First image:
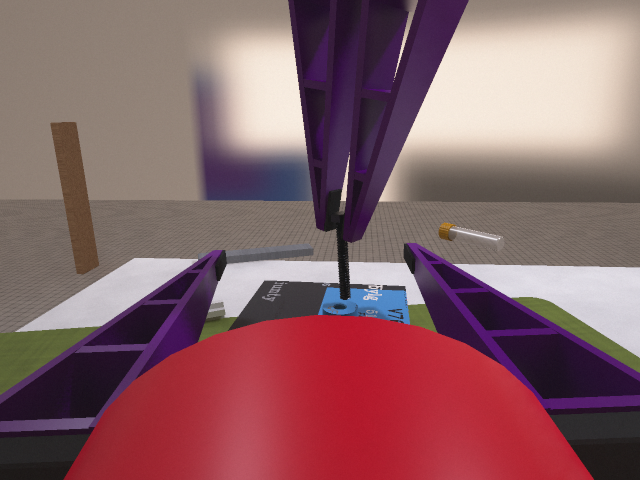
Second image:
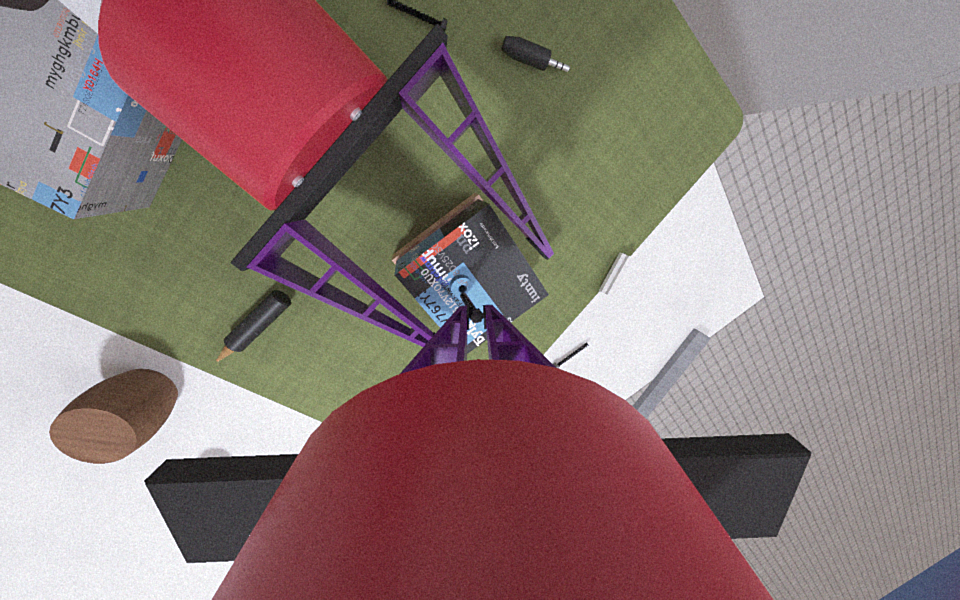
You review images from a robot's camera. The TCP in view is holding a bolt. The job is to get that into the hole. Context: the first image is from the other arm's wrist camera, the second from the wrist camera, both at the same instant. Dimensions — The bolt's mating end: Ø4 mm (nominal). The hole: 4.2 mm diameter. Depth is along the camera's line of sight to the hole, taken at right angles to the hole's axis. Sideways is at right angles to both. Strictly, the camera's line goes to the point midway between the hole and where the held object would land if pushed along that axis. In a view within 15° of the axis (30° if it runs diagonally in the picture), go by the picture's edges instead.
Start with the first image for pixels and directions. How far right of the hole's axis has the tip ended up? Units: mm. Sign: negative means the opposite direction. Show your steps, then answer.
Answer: Tip at (345, 297), hole at (340, 306)
Gap along the axis ≈ 2.4 mm
Pushed straight in, it lands at (345, 304)
Its miss has a component of 5.3 px right
Scale that way ≈ 2.83 px/mm
Offset = 5.3 / 2.83 = 1.9 mm
Answer: 1.9
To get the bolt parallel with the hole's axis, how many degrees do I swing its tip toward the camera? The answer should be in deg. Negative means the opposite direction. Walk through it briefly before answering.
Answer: If it were straight, the bolt would be seen about 67° from end-on
It's seen about 68° from end-on
Its rear end leans 68 - 67 = 1° away from the camera, so its tip points toward the camera
Answer: -1
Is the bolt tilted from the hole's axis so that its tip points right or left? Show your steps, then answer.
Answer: Tip at (345, 297)
30 mm back along its center line: (340, 214)
If it were straight, that would be at (345, 215)
The difference has a component of 5.0 px left
At about 2.98 px/mm, that's 5.0 / 2.98 = 1.7 mm
Its rear end leans asin(1.7 / 30) = 3° that way, so its tip points right
Answer: right
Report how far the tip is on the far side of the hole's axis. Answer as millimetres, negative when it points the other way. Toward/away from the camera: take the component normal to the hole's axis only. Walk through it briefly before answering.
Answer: The first image: tip at (345, 297), hole at (340, 306)
The second image: tip at (463, 295), hole at (462, 288)
Let g be the gap along the axis, d the offset away from the first image's camera, and s the offset to the right in the first image
s ≈ 1.9 mm
In the first image it looks 3.1 mm out along the axis: 0.91 g + 0.42 d = 3.1
In the second image it looks 3.4 mm out along the axis: 0.36 g + 0.89 d + 0.29 s = 3.4
Solving: g = 2.4 mm, d = 2.2 mm
Answer: 2.2
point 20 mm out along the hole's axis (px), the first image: (340, 252)
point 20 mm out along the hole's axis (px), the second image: (468, 302)
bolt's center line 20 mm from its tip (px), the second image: (471, 308)
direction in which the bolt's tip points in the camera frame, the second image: [-0.25, -0.33, 0.91]
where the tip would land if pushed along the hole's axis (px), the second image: (462, 294)
